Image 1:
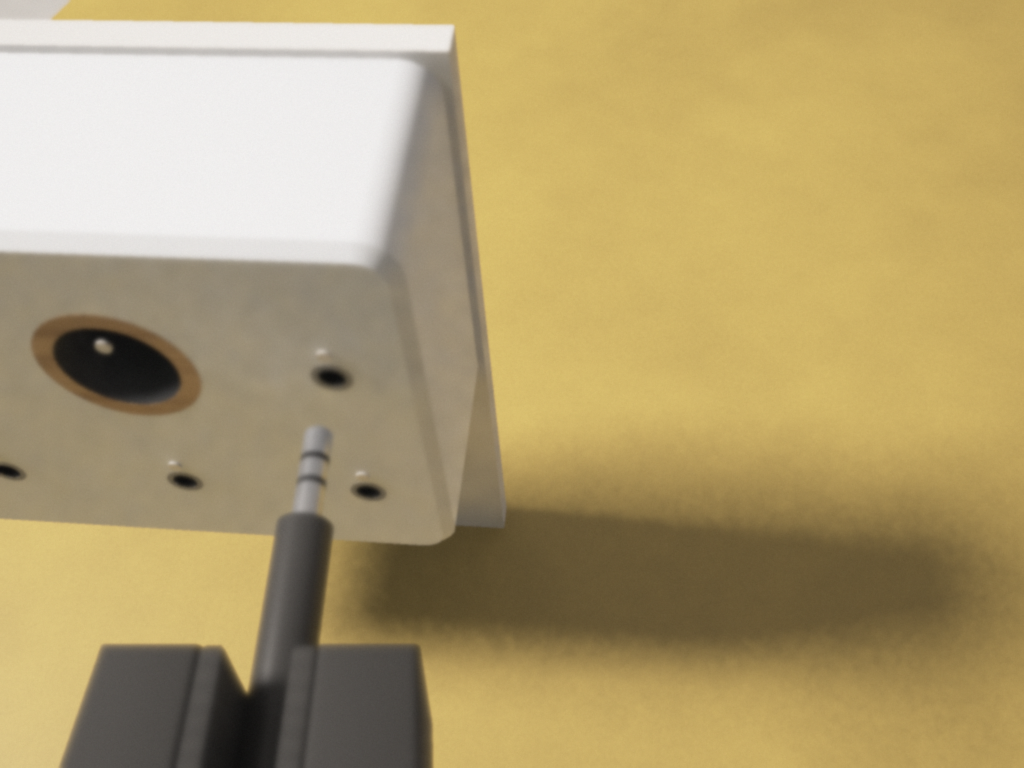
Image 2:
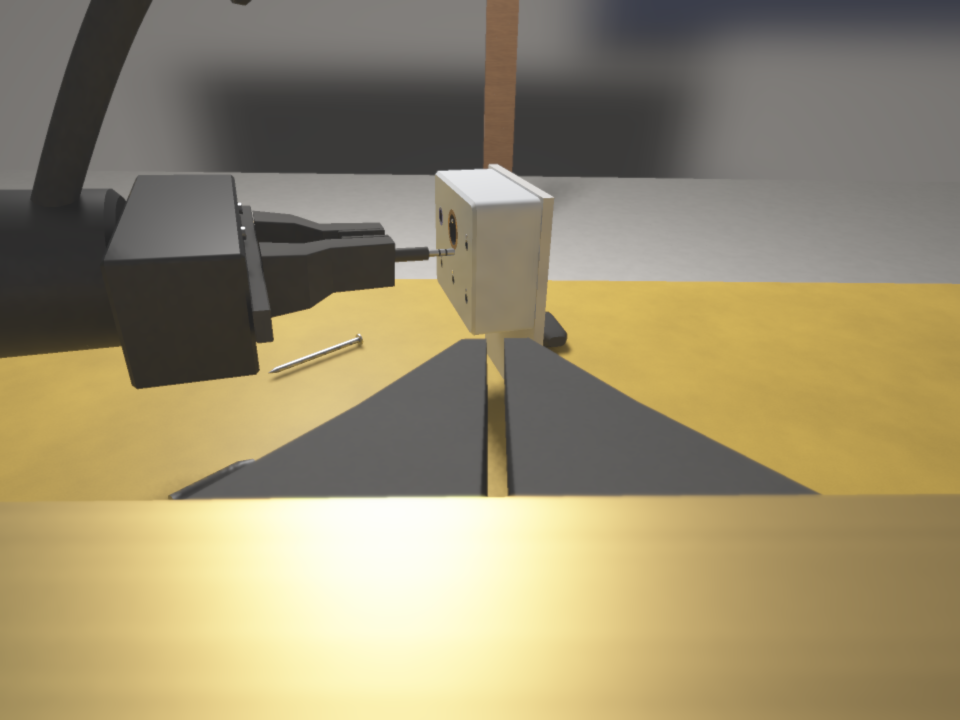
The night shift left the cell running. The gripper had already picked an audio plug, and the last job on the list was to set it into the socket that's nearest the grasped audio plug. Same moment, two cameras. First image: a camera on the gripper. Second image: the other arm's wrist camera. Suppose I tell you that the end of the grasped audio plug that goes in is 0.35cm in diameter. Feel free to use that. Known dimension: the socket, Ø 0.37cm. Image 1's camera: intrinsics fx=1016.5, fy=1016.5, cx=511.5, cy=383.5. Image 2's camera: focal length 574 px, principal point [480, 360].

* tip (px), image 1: [319, 431]
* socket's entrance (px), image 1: [332, 377]
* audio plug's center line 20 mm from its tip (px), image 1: [298, 572]
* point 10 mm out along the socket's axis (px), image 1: [315, 443]
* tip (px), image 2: [454, 252]
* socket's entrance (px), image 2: [466, 245]
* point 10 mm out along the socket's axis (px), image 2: [447, 246]
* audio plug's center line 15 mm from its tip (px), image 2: [425, 253]
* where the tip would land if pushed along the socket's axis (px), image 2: [466, 251]
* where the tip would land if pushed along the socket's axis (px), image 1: [329, 392]
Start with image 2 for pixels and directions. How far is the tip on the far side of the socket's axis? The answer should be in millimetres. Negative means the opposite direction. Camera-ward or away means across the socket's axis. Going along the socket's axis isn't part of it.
+2.0
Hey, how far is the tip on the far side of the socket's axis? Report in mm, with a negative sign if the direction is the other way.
+2.0
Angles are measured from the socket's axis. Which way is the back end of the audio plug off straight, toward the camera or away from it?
Toward the camera, by 6°.
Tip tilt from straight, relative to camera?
6° away from the camera.
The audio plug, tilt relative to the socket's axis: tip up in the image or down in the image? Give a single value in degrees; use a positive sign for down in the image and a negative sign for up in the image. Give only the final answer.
+1
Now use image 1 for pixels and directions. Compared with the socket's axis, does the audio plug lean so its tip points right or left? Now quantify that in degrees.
4 deg left
